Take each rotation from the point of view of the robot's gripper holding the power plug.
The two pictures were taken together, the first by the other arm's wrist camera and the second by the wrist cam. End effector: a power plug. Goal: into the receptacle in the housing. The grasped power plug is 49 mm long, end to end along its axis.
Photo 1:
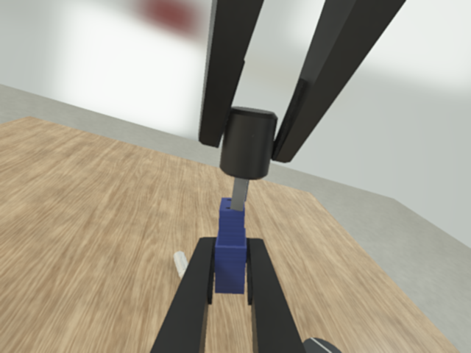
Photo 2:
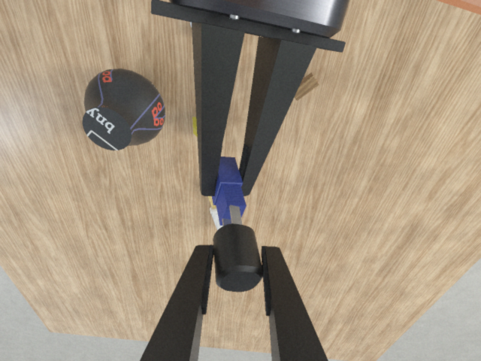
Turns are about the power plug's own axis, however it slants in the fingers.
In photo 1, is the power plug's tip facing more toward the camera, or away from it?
away
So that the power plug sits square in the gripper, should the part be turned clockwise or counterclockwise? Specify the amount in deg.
22° counterclockwise
